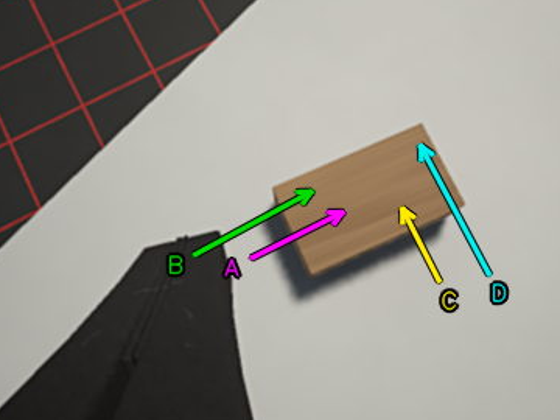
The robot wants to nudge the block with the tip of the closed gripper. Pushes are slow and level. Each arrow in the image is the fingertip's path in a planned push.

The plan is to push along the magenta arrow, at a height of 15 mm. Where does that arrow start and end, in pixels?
From (252, 257) to (342, 212)

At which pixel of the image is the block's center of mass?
(364, 202)

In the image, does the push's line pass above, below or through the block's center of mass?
Through it

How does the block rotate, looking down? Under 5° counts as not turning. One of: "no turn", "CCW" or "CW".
no turn
